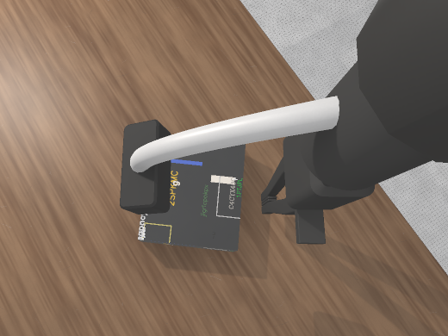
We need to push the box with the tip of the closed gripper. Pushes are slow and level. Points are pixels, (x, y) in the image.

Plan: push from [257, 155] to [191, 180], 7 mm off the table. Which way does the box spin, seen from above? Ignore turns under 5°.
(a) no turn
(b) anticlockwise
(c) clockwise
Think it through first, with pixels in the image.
In the image, it goes mostly left.
The center of mass is at [192, 192].
The push's line passes above the center of mass.
Pushing left, above the center of mass, turns it counterclockwise.
Answer: b
